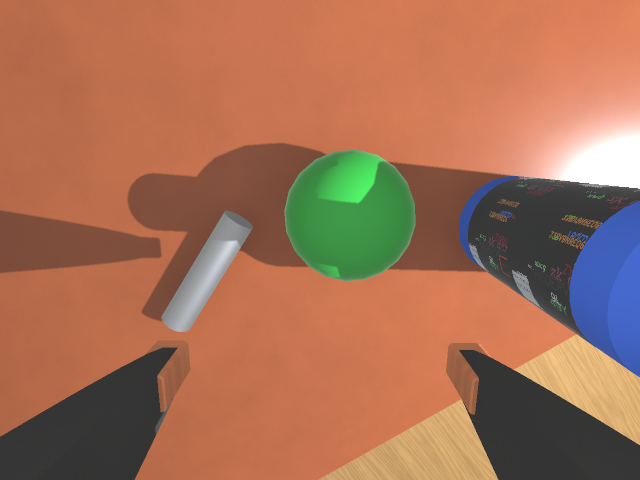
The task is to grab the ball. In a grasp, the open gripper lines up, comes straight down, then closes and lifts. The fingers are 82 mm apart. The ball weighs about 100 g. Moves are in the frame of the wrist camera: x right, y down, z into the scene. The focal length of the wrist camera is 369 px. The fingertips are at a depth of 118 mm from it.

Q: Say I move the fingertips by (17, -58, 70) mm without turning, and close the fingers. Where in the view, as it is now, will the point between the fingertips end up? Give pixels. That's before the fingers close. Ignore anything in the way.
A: (353, 199)

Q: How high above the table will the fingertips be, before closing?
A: 41 mm

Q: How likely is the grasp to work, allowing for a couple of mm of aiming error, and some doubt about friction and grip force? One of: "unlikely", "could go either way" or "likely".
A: likely
